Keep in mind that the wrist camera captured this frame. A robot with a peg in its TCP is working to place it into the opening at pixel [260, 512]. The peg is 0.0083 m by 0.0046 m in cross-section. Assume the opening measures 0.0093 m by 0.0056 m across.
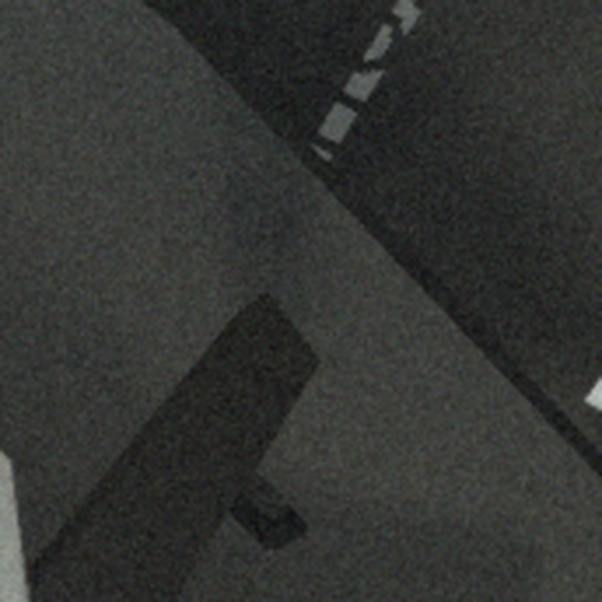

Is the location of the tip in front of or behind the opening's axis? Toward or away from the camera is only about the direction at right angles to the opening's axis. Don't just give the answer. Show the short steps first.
Tip at [276, 339], opening at [260, 512]
Gap along the axis ≈ 3.9 mm
Pushed straight in, it lands at [277, 317]
Its miss has a component of 195.0 px toward the viewer
Scale that way ≈ 8.55 px/mm
Offset = 195.0 / 8.55 = 22.8 mm
So: in front

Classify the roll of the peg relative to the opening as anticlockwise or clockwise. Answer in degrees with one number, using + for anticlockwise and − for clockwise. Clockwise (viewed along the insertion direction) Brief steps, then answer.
Across its tip, its midline runs from [249, 304] to [304, 375]
Matched to the opening, that would run from [249, 304] to [304, 375]
So it's rolled about 0°
So: 0

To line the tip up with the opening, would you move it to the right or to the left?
left

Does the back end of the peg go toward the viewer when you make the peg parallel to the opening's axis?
no
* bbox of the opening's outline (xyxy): [209, 467, 311, 556]
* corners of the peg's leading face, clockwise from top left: [231, 316], [267, 291], [322, 362], [285, 387]
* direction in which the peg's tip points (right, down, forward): [0.36, -0.11, 0.93]
